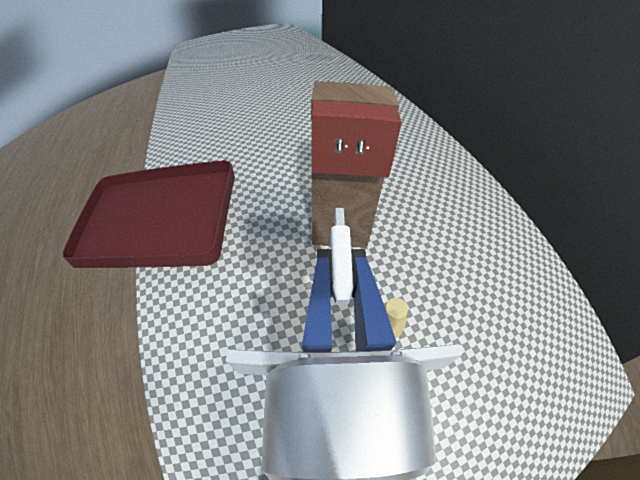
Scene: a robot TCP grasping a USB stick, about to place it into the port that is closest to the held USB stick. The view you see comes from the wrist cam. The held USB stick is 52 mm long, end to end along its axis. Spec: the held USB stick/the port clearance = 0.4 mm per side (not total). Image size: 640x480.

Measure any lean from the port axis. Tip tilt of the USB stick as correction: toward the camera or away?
As correction, the tip should be tilted 8° away from the camera.
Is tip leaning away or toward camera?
toward
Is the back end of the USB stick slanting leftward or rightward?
It slants rightward.
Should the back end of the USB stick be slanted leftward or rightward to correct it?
It should be slanted leftward.
